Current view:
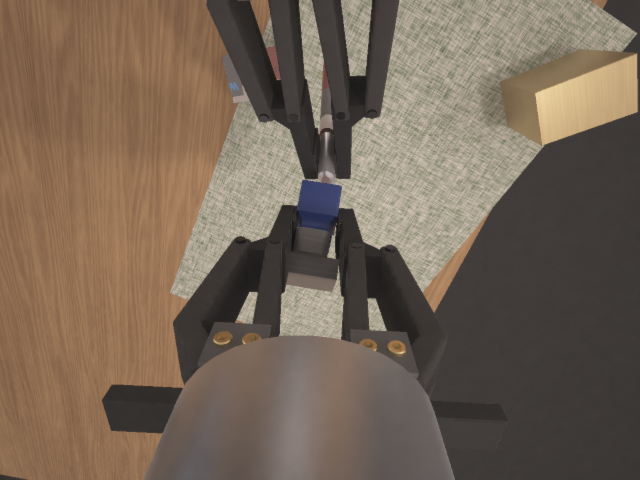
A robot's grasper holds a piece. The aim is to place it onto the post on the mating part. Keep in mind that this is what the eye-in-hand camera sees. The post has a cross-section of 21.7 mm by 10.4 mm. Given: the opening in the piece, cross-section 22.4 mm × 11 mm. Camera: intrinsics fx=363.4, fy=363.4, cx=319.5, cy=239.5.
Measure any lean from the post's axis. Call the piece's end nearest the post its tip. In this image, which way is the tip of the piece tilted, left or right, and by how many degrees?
Right, 6 degrees

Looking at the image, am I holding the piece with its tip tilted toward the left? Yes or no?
No

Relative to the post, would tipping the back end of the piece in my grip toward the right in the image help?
Yes

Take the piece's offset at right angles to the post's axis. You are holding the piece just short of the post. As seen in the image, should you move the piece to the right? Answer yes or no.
Yes

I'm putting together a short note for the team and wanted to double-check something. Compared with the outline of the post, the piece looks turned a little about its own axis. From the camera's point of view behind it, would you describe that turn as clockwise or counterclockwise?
Clockwise

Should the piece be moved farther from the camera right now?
Yes
